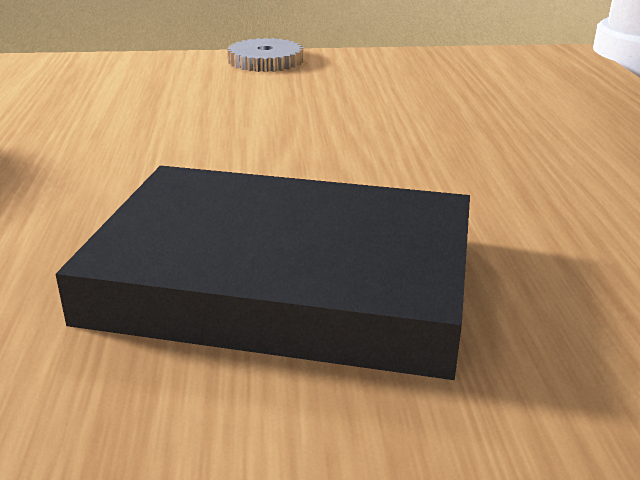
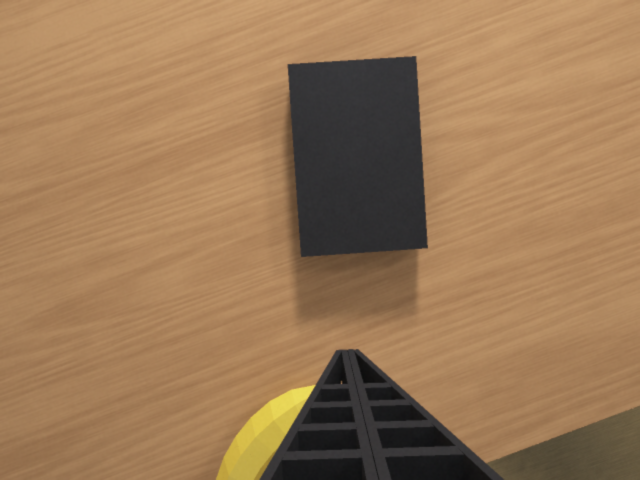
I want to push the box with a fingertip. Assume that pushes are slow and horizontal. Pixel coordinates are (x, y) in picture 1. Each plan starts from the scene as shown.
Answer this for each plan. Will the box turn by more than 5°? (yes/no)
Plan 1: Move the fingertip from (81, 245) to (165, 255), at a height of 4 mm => no
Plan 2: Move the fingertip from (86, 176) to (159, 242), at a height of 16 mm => yes
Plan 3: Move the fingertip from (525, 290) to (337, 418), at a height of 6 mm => yes
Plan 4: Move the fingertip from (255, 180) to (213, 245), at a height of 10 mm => yes
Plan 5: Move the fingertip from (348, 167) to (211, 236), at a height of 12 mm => yes
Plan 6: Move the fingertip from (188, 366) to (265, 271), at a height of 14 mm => no
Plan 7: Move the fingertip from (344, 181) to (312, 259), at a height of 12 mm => yes
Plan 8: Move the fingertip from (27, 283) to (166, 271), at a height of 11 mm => no
